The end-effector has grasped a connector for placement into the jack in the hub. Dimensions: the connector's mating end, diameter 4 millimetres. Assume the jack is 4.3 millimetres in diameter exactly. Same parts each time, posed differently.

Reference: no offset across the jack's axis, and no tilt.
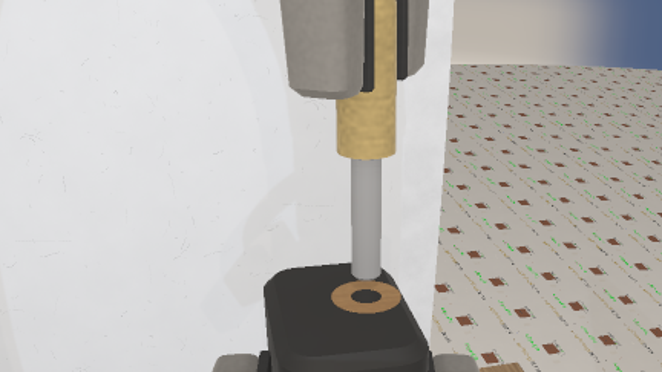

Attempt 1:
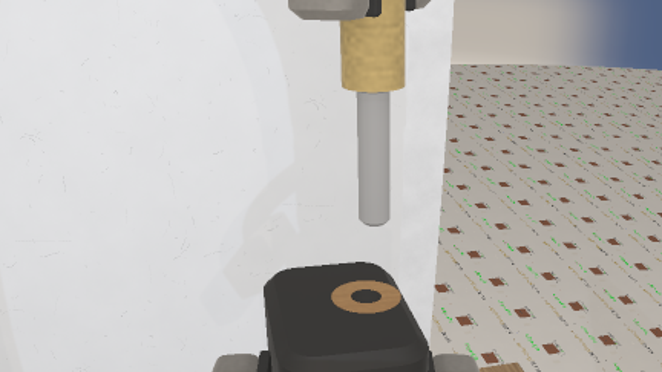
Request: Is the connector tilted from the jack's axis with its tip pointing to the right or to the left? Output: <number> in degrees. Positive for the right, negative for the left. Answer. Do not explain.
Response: +1
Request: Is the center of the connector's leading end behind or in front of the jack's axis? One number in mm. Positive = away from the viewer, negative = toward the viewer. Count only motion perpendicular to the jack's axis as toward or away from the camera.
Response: -3
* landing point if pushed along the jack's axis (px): [373, 307]
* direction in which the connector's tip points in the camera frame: [0.02, 0.82, 0.58]

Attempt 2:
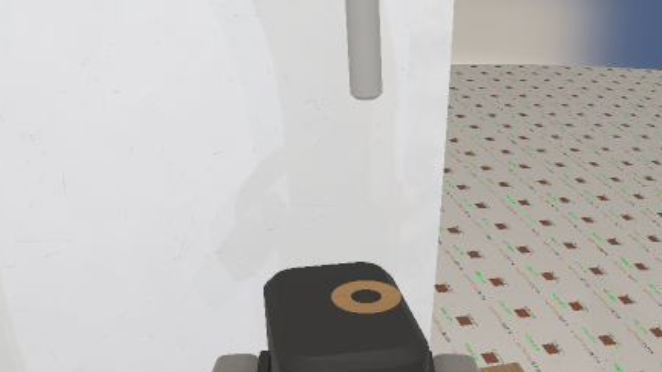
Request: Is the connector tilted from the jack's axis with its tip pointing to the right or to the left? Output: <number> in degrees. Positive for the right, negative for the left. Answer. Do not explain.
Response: +2
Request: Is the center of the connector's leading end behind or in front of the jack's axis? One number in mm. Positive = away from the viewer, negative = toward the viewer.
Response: 0
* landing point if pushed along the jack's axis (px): [366, 296]
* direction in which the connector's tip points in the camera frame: [0.05, 0.79, 0.61]

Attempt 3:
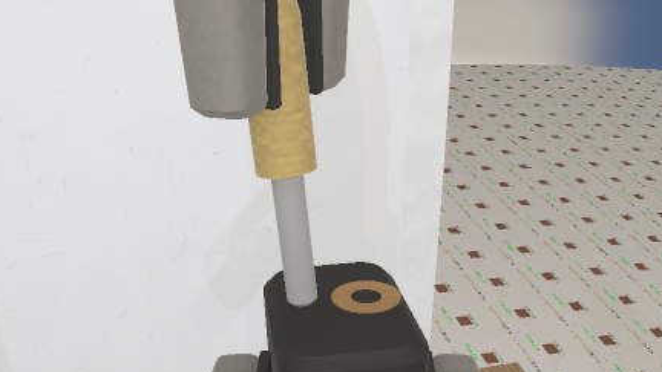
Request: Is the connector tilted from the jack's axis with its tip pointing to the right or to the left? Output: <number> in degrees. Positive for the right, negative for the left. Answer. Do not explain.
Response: +4
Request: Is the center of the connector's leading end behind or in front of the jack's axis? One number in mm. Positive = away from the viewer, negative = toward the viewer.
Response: -6
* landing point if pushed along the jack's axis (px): [303, 318]
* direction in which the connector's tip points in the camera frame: [0.09, 0.85, 0.52]

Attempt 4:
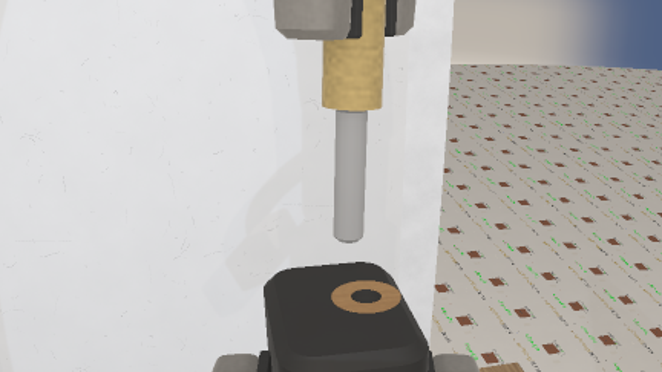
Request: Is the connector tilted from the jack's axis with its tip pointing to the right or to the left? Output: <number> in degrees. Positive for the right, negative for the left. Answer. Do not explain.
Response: -2
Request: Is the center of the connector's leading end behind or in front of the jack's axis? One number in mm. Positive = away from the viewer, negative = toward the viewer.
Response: -1
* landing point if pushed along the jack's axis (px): [348, 299]
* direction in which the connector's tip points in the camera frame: [-0.02, 0.87, 0.50]
